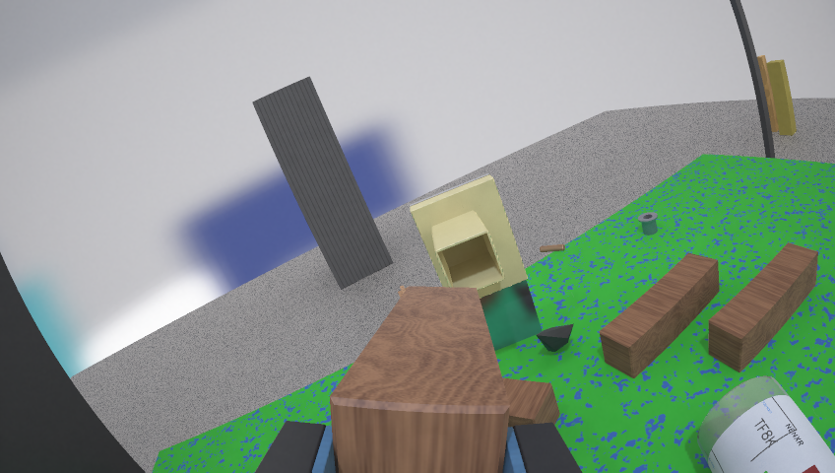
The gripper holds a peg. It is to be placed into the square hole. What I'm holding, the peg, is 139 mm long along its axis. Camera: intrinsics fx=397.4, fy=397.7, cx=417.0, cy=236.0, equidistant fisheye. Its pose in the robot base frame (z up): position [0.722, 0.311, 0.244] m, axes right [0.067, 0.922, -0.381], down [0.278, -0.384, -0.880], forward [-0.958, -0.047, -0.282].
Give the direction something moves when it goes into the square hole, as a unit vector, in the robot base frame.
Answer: [-1.00, 0.05, 0.00]
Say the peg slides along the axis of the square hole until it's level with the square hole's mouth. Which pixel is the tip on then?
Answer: (434, 268)
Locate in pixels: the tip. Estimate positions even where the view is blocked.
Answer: (441, 319)
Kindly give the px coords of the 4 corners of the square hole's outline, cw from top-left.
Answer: (437, 252), (486, 232), (503, 278), (455, 296)
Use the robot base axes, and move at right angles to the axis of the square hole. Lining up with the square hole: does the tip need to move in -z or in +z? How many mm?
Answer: -z, 8 mm
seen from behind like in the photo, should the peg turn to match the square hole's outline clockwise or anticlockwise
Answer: anticlockwise
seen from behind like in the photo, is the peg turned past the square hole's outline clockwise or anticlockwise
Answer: clockwise
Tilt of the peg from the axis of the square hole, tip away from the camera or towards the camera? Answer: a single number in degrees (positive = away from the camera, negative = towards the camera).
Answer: 16
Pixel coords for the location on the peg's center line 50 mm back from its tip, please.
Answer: (437, 348)
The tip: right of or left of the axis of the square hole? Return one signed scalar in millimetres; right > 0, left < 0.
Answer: -26
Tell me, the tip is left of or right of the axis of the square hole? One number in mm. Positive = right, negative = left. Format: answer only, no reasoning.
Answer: -26
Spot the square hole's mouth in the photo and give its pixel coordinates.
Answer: (471, 265)
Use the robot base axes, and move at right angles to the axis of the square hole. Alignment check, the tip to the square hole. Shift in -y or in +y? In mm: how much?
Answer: +y, 25 mm
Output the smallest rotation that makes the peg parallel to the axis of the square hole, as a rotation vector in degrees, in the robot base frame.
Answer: [1, 16, 0]
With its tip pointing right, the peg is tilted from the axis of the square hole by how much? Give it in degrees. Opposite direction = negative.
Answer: 2
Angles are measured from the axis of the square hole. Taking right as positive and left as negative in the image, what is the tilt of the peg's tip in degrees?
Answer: 2°
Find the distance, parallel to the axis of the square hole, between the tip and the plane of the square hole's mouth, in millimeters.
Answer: 73 mm
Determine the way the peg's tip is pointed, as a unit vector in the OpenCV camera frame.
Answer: [0.10, -0.04, 0.99]
